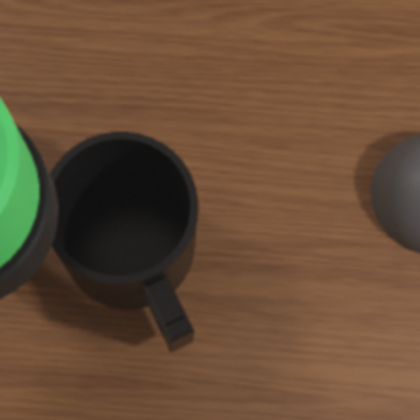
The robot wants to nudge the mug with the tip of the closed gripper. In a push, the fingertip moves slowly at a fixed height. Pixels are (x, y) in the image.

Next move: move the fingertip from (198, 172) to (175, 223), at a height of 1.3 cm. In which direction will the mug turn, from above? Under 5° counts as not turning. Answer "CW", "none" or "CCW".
CW
